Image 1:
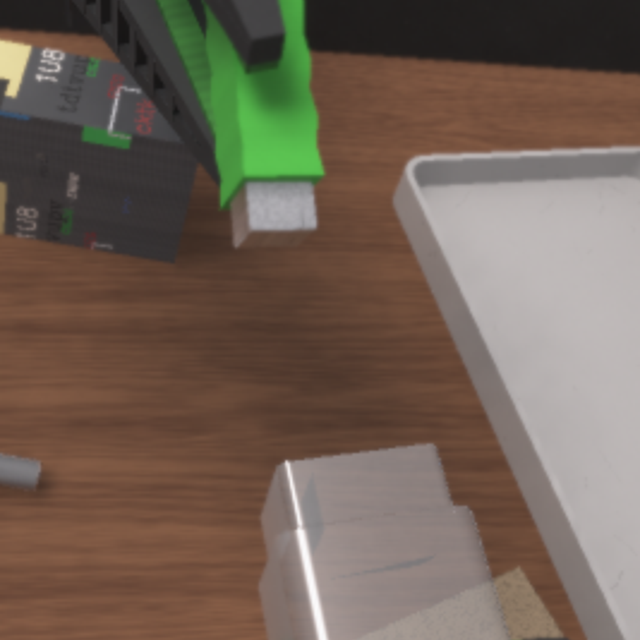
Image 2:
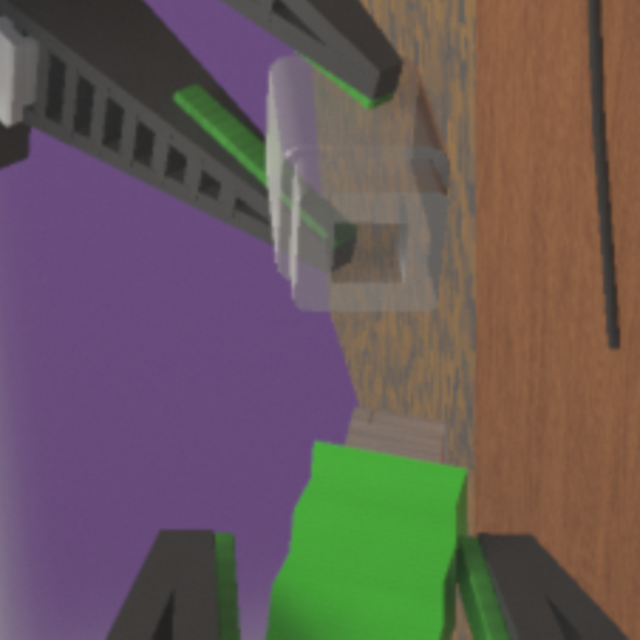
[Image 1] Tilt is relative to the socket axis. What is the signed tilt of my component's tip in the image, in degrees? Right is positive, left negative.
-7°
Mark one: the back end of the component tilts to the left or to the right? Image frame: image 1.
right
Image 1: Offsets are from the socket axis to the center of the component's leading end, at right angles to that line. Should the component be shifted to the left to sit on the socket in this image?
No
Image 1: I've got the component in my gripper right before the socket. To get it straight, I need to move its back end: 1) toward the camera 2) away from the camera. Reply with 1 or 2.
2
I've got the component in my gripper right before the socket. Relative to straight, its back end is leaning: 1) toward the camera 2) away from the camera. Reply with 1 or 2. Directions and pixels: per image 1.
1
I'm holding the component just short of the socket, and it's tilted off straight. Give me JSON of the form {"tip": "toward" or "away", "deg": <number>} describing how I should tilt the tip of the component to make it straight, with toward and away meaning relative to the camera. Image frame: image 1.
{"tip": "toward", "deg": 17}
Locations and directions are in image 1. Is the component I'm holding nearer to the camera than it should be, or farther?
It's nearer than it should be.
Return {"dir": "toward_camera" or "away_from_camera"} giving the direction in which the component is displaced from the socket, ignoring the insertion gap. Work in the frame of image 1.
{"dir": "toward_camera"}
